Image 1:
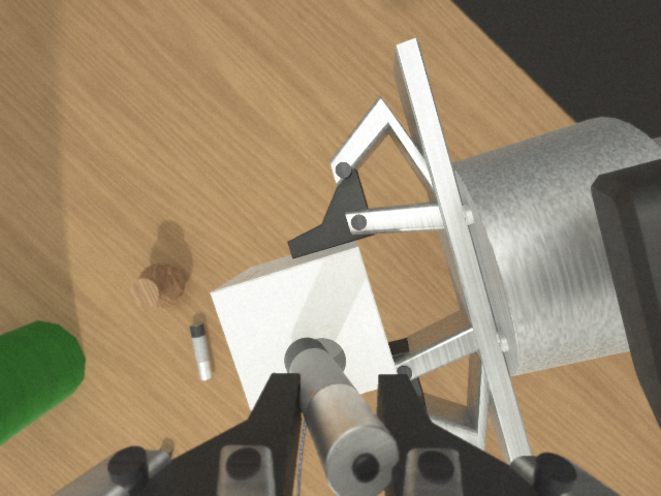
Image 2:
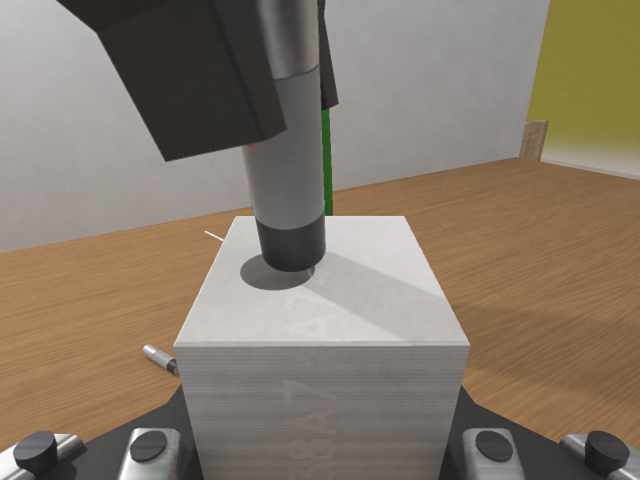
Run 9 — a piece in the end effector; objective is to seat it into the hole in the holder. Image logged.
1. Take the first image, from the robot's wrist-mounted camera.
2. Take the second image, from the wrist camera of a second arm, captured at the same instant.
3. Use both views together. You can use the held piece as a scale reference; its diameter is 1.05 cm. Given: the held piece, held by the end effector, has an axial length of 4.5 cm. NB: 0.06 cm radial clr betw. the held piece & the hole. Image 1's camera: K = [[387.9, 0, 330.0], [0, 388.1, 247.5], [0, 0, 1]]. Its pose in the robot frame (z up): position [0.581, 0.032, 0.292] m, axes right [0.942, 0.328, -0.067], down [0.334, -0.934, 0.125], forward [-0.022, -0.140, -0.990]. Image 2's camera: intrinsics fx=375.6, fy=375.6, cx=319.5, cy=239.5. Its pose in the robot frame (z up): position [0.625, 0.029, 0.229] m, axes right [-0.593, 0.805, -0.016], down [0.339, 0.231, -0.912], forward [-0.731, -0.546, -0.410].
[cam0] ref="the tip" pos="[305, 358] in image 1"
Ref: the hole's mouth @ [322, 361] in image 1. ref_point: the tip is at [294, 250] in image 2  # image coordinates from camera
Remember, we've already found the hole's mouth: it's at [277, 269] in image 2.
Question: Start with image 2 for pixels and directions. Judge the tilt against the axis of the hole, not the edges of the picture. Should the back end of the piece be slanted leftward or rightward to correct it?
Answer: It should be slanted rightward.
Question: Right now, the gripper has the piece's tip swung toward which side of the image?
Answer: Right
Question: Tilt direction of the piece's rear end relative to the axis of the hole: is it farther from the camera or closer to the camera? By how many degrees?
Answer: Closer, 15°
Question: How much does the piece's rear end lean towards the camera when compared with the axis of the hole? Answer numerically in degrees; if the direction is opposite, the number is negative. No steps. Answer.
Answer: 15
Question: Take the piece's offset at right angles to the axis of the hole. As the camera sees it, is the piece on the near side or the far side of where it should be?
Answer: the far side
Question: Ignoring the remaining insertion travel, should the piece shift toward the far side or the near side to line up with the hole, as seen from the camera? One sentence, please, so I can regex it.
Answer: It should shift toward the near side.
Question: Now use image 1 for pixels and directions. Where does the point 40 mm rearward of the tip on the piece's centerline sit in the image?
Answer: [355, 448]
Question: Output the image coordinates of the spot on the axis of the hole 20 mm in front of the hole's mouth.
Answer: [318, 400]
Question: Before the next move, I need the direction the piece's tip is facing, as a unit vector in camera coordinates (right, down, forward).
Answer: [-0.24, -0.05, 0.97]
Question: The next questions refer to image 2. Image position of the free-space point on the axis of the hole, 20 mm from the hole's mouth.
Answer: [270, 141]
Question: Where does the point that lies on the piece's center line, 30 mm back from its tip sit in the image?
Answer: [271, 56]
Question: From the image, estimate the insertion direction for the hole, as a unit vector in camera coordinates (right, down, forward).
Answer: [0.00, 0.89, 0.46]
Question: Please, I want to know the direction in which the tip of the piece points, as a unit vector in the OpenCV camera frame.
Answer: [0.04, 0.74, 0.68]
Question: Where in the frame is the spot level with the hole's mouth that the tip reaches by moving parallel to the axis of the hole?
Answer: [294, 257]
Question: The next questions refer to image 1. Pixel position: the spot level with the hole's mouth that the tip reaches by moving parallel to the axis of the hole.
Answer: [305, 356]
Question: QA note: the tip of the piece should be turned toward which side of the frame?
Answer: Right
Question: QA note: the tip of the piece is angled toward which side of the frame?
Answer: Left
